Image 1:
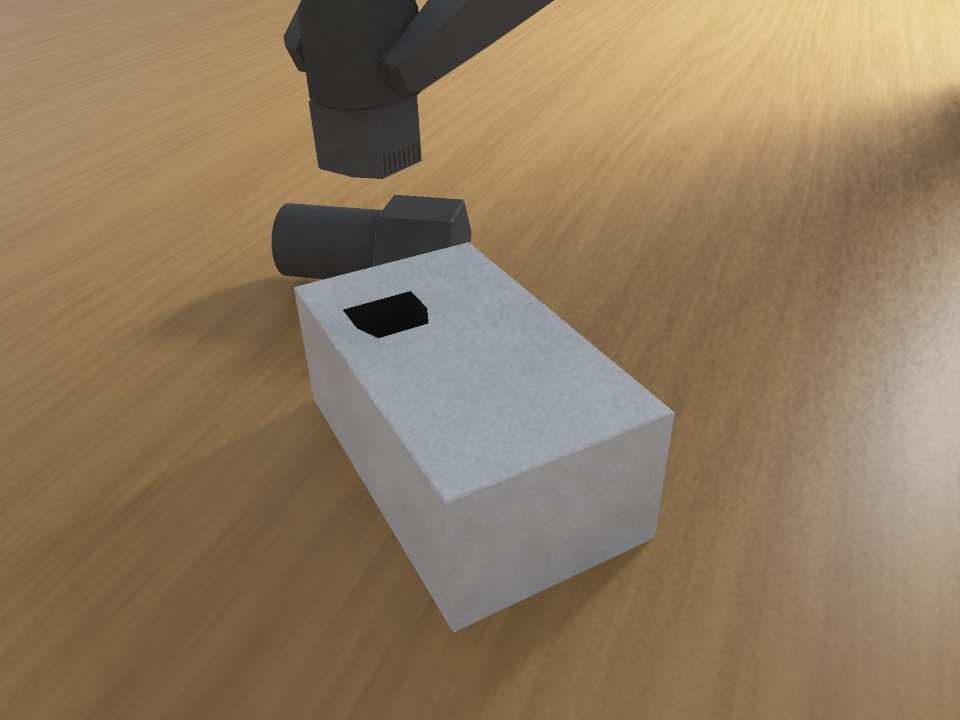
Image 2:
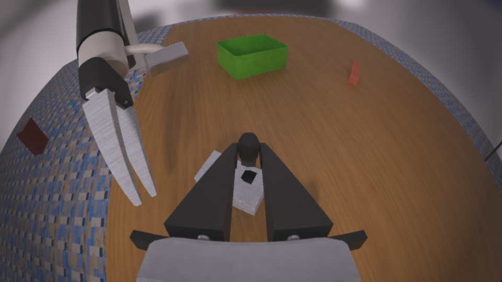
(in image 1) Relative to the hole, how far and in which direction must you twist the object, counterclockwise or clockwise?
Twist it 26° clockwise.
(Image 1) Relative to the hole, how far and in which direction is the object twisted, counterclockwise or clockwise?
It's twisted 26° counterclockwise.
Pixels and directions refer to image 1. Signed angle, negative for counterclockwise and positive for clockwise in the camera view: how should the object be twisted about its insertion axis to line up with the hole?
26°
